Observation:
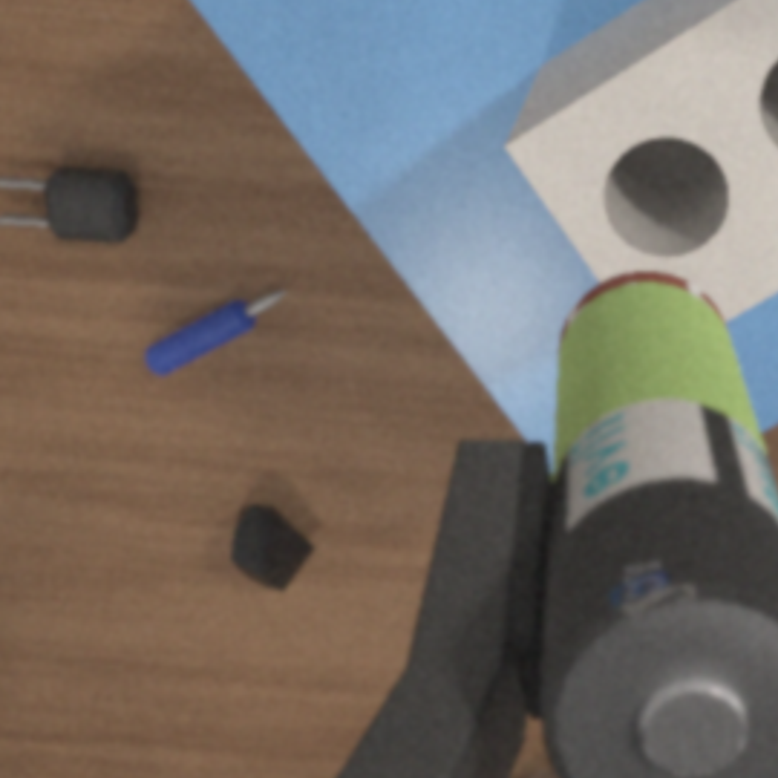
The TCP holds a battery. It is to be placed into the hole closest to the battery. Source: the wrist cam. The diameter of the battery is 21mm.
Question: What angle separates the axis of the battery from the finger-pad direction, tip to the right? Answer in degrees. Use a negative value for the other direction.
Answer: -4

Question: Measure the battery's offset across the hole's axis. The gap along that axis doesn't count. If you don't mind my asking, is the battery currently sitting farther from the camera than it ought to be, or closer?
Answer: closer

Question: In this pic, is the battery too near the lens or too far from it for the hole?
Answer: Too near

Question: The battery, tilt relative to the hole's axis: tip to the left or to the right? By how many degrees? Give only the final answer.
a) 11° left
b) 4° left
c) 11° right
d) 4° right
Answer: b

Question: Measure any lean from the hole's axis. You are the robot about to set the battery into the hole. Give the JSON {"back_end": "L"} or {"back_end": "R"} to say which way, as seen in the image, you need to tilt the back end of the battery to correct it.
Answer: {"back_end": "L"}

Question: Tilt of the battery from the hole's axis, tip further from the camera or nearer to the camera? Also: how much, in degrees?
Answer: 4° further
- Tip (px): x=644, y=351
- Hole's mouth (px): x=666, y=198
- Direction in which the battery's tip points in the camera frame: [-0.07, -0.29, 0.95]
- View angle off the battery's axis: 22°
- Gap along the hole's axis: 68.5 mm
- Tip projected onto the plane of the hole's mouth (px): x=652, y=183
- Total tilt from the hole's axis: 5°
